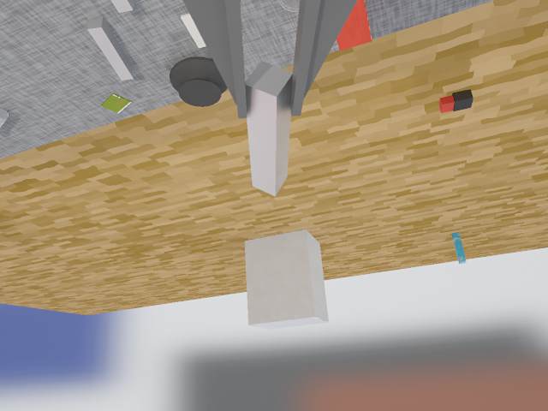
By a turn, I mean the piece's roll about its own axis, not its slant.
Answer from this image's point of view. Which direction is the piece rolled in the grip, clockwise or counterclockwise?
clockwise
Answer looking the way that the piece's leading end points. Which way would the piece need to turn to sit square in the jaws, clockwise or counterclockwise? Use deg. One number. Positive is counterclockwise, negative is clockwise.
32
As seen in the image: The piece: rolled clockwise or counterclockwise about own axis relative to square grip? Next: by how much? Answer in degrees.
32° clockwise
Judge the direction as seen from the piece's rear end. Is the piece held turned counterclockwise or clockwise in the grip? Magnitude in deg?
32° clockwise
